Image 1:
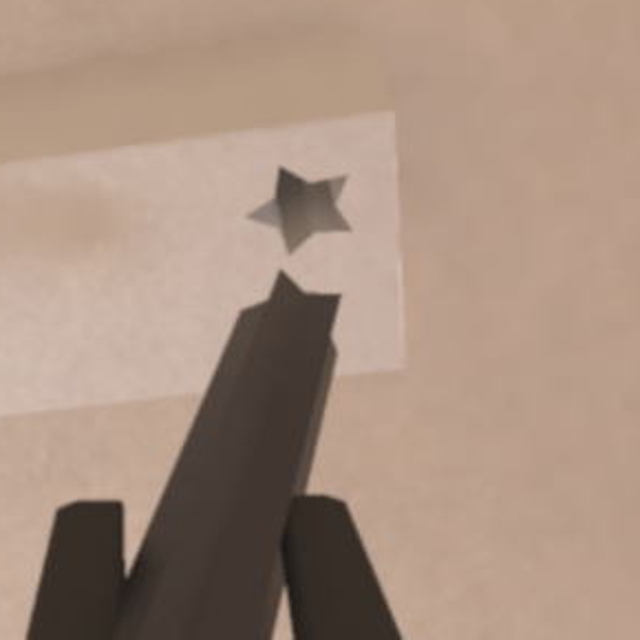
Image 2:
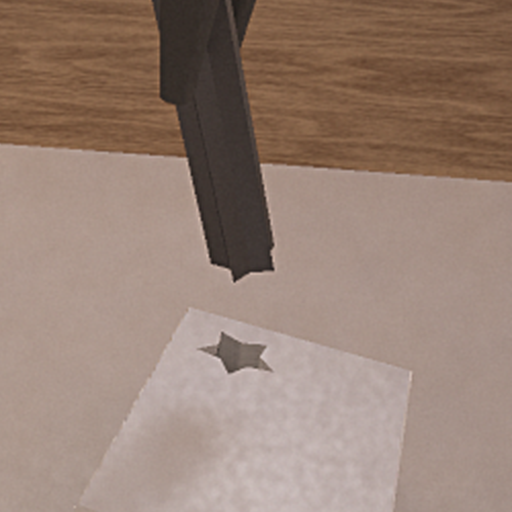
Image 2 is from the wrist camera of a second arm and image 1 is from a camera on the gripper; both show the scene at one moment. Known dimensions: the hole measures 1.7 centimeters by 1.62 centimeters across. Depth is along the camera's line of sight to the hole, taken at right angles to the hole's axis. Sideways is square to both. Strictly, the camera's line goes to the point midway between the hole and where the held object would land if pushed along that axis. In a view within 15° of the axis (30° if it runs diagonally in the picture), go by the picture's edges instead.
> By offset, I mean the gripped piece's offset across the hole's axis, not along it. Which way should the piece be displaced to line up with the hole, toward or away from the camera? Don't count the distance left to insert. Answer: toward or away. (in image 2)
away
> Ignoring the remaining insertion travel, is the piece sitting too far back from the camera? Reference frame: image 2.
No.
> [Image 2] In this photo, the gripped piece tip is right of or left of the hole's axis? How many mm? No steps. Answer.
2.4 mm left
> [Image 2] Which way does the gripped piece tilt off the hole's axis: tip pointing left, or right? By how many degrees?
17 degrees right
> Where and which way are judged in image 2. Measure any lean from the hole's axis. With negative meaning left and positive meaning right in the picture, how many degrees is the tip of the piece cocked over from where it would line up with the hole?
17°
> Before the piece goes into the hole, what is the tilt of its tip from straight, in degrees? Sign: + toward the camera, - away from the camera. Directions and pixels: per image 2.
-13°
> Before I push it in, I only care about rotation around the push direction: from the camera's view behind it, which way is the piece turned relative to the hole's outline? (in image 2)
Clockwise
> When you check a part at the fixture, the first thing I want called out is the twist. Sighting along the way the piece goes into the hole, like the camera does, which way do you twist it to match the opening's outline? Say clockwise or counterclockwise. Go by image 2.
counterclockwise
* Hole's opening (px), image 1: (302, 209)
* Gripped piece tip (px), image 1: (295, 317)
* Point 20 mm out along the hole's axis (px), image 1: (323, 297)
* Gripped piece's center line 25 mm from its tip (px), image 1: (261, 420)
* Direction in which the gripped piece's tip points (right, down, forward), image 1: [0.30, -0.28, 0.91]
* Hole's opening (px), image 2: (237, 353)
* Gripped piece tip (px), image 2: (245, 261)
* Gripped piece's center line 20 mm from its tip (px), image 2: (230, 182)
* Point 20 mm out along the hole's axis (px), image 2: (254, 276)
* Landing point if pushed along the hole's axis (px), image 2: (224, 361)
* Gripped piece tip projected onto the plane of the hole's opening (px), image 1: (271, 203)
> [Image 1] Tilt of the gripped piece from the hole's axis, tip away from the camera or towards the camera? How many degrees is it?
17 degrees away
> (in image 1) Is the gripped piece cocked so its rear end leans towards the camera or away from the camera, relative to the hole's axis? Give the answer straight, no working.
Towards
